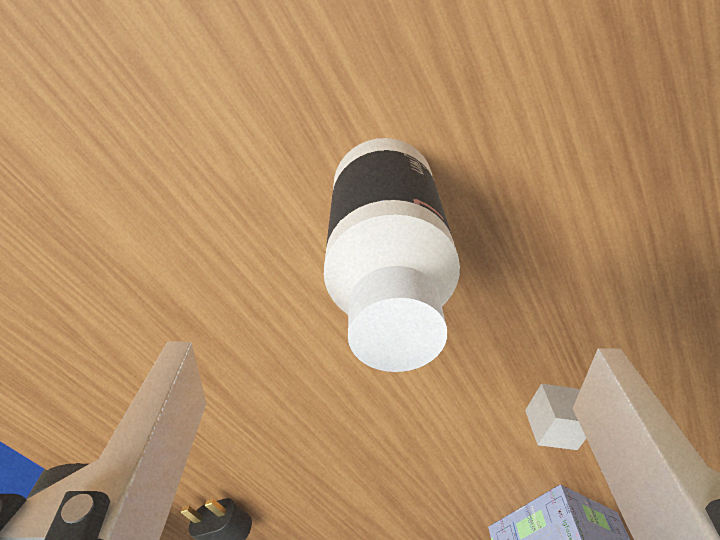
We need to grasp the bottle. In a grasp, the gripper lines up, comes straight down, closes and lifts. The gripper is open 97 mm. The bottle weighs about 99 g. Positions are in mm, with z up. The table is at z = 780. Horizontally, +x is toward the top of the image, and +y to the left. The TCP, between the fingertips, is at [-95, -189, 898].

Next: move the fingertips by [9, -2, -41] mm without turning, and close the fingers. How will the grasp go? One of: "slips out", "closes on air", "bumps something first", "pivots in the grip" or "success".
success

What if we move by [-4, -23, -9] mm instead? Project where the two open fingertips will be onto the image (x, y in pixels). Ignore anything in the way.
[295, 360] and [651, 365]

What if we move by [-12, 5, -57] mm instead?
[236, 281] and [500, 286]

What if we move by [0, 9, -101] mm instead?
[246, 197] and [471, 202]

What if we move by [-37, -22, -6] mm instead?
[300, 444] and [616, 448]
